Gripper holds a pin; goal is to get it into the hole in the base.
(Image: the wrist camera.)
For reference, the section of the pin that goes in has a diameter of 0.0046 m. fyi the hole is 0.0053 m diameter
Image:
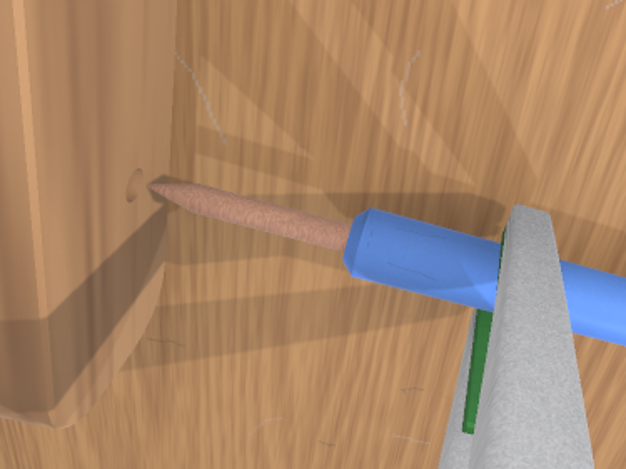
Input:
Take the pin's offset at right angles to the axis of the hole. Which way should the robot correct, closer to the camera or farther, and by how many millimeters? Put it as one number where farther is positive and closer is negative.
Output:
-5 mm
